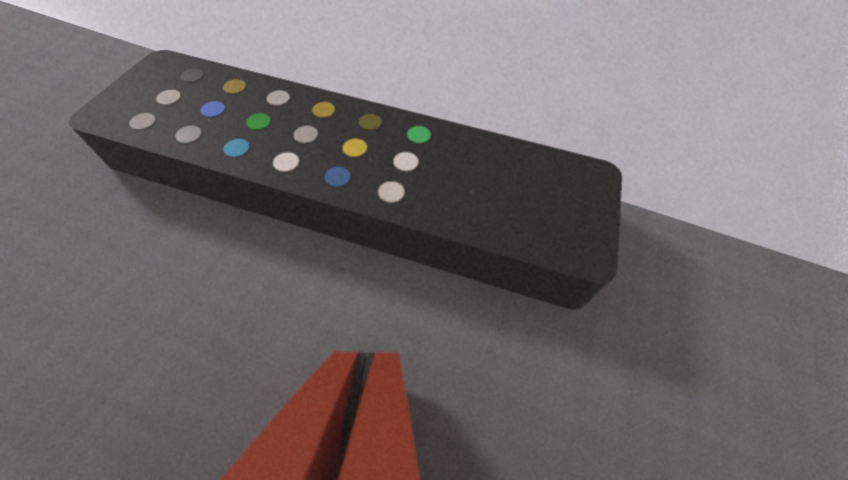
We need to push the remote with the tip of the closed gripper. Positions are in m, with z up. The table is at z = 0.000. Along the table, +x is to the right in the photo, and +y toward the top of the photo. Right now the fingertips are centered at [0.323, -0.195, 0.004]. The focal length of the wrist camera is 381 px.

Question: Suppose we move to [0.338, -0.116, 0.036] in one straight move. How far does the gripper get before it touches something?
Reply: About 0.034 m

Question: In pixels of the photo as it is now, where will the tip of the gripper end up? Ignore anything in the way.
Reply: [435, 53]

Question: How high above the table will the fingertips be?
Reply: 0.036 m
